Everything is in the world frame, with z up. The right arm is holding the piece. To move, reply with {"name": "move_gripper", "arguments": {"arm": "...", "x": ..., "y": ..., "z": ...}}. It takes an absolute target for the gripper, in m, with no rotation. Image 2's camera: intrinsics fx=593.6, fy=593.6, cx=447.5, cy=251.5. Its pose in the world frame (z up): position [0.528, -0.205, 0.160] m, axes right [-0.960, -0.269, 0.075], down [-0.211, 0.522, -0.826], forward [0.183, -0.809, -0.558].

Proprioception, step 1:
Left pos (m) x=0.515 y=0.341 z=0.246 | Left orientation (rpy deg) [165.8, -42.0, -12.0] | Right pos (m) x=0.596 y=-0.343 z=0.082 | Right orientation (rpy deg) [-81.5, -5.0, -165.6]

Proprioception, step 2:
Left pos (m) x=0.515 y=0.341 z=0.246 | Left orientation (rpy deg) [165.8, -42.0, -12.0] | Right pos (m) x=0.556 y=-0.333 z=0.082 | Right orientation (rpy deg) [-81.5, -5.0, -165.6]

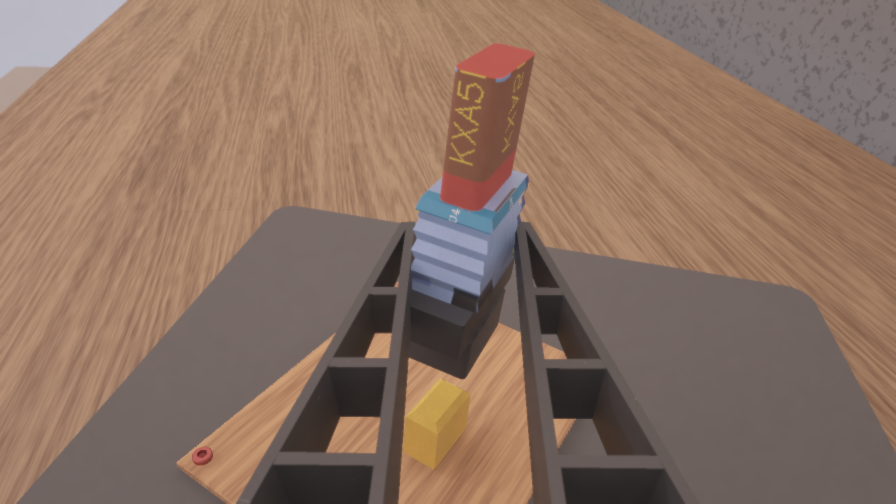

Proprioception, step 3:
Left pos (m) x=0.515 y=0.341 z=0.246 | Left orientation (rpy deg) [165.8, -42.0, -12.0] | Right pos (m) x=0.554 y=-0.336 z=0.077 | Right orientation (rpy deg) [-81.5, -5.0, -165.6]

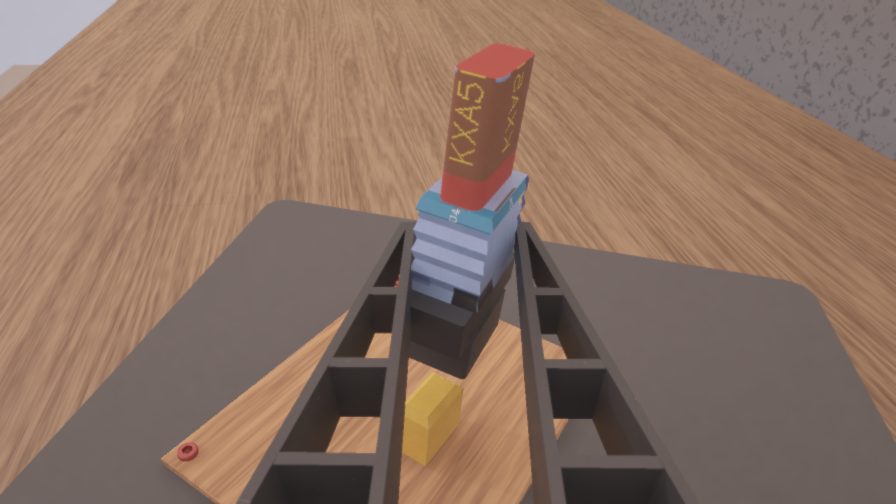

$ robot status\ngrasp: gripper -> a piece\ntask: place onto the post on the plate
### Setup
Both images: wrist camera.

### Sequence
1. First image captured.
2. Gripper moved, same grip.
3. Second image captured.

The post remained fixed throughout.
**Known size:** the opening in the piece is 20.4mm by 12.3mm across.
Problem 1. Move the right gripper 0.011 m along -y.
{"name": "move_gripper", "arguments": {"arm": "right", "x": 0.554, "y": -0.347, "z": 0.077}}
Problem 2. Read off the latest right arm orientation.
[-81.5, -5.0, -165.6]
